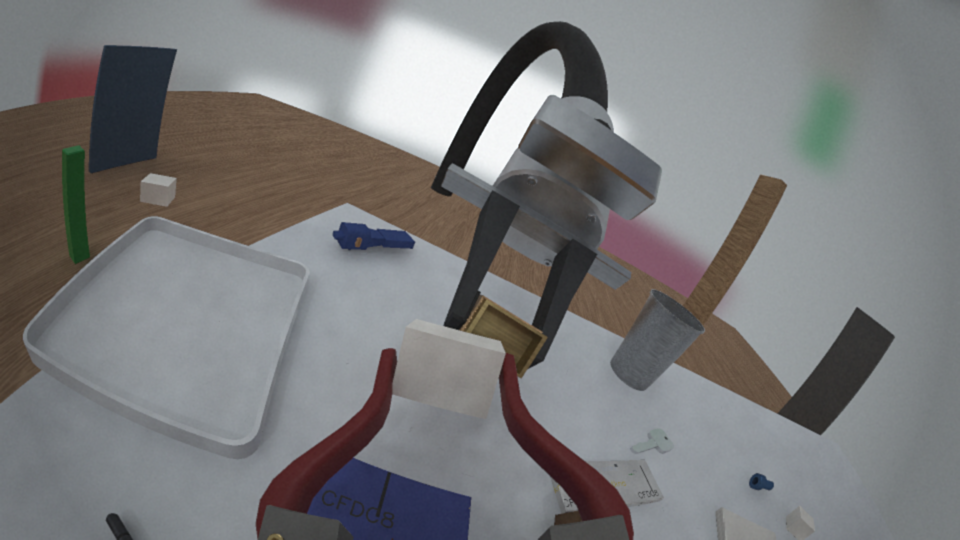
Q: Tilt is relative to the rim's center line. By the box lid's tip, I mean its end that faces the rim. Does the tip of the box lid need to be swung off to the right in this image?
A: No.

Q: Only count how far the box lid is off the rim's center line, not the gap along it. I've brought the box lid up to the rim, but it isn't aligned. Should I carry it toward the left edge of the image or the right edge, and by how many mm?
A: The right edge, 18.7 mm

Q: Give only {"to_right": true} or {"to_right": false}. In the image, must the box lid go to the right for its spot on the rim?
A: {"to_right": true}

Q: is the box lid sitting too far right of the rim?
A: no

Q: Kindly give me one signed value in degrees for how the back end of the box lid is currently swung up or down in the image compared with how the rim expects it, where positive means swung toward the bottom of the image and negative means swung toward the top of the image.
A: +2°

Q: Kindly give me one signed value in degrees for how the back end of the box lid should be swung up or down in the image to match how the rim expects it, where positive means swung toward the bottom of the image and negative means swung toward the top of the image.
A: -2°

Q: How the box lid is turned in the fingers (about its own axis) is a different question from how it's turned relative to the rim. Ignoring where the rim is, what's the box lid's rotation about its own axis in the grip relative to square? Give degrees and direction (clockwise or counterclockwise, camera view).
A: 12° clockwise

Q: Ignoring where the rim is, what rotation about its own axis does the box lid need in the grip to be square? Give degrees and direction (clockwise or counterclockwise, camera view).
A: 12° counterclockwise

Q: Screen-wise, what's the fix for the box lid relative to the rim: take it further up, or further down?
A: Take it further up on the screen.

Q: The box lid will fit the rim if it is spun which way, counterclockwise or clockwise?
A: clockwise

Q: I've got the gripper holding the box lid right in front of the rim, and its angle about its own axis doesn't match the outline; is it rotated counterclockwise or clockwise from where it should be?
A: It's rotated 17° counterclockwise from where it should be.

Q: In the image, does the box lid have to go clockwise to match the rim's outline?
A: Yes.
